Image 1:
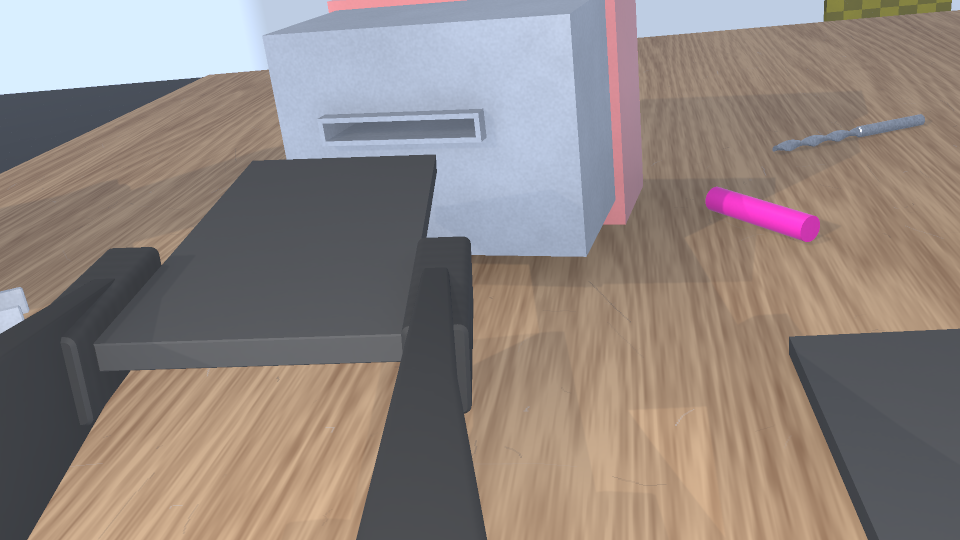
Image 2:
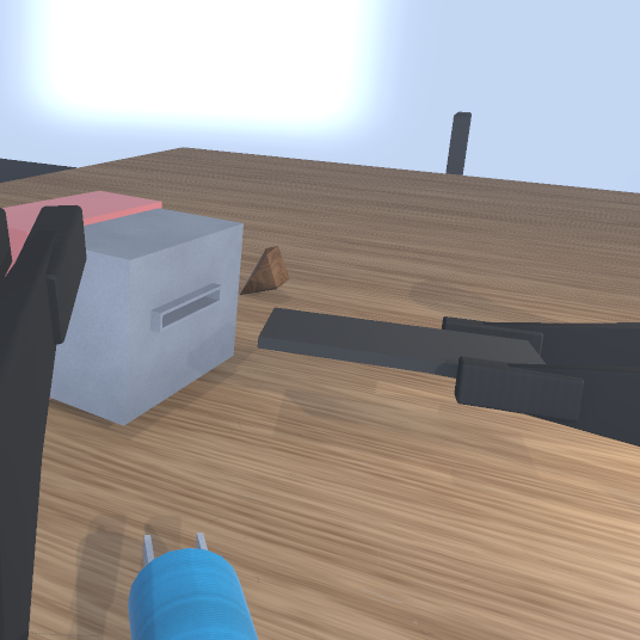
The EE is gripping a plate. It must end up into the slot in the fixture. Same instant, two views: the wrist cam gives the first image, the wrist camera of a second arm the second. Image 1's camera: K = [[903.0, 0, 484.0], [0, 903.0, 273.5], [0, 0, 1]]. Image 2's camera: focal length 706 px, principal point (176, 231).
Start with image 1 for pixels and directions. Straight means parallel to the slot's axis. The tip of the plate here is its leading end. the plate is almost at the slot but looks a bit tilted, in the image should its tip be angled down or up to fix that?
its tip should be angled up.
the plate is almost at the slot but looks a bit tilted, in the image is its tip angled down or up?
its tip is angled down.
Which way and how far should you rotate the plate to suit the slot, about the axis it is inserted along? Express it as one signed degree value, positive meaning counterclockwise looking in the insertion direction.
+4°
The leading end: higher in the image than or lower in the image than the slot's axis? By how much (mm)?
0 mm
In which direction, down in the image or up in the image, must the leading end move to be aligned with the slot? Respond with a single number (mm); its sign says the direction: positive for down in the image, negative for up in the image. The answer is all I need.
0
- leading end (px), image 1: (345, 166)
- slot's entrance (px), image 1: (397, 130)
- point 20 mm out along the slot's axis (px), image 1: (362, 154)
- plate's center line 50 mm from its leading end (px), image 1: (301, 251)
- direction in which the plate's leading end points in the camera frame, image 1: [0.00, -0.38, 0.92]
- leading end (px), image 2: (266, 326)
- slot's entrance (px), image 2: (192, 307)
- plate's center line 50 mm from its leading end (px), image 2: (421, 347)
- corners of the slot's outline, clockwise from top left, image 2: (162, 315), (220, 288), (219, 300), (162, 328)
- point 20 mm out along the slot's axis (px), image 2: (242, 320)
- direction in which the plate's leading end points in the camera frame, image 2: [-0.96, -0.10, 0.25]
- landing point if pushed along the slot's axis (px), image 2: (193, 307)
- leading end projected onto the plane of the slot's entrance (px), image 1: (397, 129)
